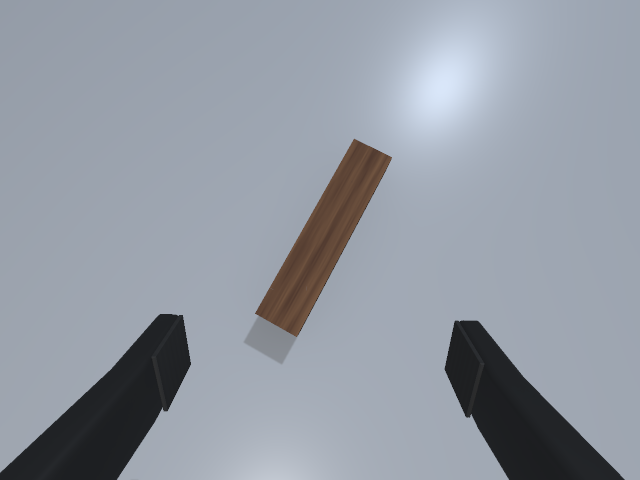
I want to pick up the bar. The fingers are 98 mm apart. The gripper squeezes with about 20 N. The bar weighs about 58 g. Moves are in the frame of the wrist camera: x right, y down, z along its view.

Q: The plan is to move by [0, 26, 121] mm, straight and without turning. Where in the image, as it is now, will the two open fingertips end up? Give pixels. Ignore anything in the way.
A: [251, 326] and [385, 329]

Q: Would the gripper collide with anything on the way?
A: Yes.

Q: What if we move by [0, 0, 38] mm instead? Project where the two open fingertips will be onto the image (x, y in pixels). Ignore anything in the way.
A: [218, 316] and [419, 320]

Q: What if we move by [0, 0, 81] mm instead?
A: [239, 300] and [398, 304]

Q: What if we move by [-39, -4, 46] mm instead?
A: [146, 306] and [338, 309]

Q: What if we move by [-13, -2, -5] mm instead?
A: [144, 339] and [417, 345]
